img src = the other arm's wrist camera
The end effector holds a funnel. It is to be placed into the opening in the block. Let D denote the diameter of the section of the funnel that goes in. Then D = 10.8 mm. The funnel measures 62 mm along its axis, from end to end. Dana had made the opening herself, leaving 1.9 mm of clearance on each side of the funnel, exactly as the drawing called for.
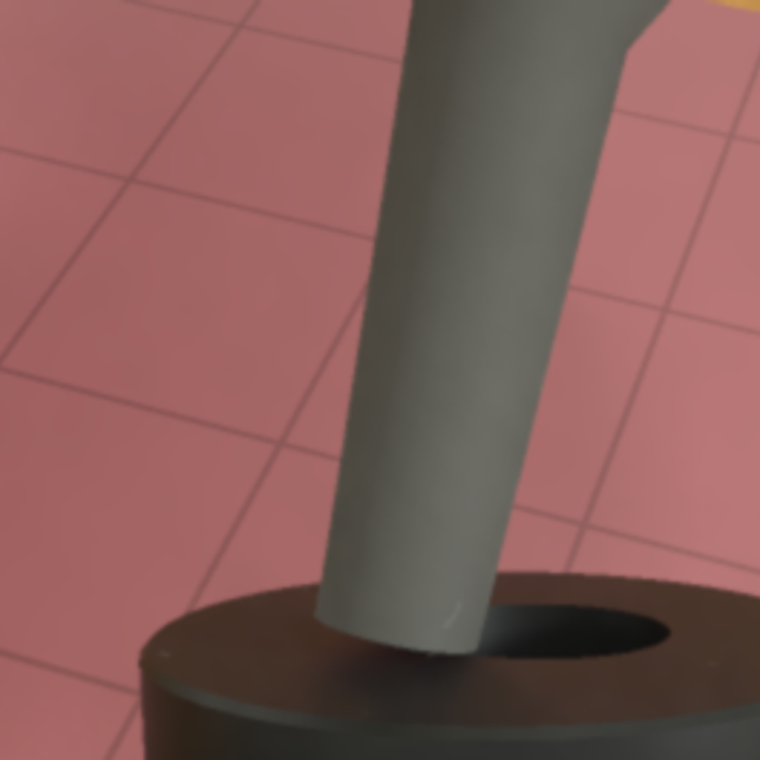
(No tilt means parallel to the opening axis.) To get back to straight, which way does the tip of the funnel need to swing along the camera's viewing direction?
Away from the camera
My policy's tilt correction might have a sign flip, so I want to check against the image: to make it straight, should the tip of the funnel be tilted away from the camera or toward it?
The tip should be tilted away from the camera.
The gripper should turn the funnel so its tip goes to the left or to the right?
So the tip goes to the right.
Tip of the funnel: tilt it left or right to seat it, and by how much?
Right by 12°
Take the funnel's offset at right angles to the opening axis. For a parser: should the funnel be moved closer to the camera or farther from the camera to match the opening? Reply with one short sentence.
It should be moved farther from the camera.
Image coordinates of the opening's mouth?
(540, 629)
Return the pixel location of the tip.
(396, 631)
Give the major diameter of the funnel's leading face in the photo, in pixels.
164 px
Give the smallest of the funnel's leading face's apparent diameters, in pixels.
27 px
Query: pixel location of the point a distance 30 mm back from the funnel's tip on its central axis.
(517, 41)
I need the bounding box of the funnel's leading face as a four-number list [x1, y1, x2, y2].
[315, 610, 476, 653]
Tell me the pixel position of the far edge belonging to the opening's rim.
(535, 603)
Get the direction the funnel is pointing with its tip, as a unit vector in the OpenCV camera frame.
[-0.21, 0.96, 0.17]
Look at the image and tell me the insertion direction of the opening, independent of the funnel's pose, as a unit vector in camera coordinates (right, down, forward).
[0.00, 0.97, 0.23]
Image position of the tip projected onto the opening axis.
(540, 610)
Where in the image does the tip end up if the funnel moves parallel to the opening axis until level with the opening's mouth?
(397, 651)
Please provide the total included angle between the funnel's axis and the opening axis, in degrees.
13 deg
